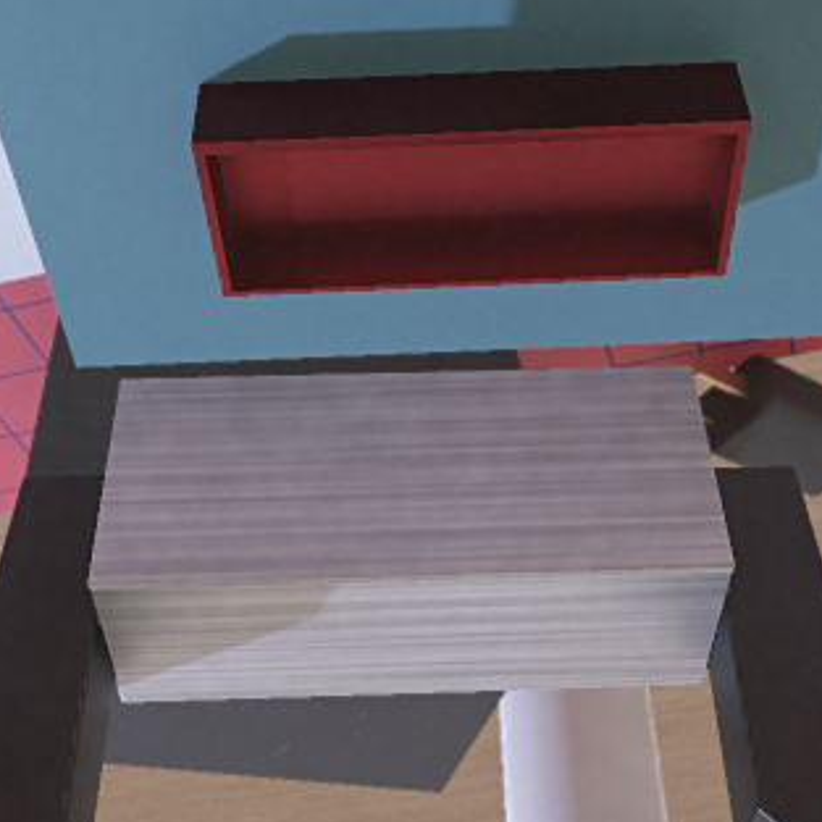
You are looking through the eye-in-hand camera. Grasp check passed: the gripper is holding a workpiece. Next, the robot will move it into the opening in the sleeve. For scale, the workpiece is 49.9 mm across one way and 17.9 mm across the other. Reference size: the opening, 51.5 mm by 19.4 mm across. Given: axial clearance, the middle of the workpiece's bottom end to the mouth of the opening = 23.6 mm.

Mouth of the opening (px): [473, 216]
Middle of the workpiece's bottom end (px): [408, 434]
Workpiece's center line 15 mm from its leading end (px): [412, 574]
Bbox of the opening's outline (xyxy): [204, 133, 738, 291]
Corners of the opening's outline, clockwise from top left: [204, 155], [738, 133], [716, 271], [231, 291]
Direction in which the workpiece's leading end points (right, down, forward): [-0.04, -0.70, 0.72]
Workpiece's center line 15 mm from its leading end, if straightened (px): [411, 577]
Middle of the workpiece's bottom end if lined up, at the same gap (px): [485, 401]
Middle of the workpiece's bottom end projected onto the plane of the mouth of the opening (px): [405, 249]

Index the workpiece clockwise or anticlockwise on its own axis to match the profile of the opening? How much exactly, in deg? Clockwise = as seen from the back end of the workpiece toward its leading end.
2 degrees anticlockwise

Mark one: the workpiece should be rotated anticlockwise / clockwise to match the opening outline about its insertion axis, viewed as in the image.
anticlockwise

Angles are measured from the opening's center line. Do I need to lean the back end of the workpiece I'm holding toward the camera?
No.

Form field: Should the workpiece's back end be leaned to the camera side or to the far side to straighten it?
The back end should be leaned 2° to the far side.

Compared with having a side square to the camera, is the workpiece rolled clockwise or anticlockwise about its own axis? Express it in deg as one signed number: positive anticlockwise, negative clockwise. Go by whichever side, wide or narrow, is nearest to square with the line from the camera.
-1

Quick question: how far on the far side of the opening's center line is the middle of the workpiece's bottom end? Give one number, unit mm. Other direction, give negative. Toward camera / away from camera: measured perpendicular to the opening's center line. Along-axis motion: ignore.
4.5

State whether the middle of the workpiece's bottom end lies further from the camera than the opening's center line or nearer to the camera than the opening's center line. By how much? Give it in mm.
4.5 mm further
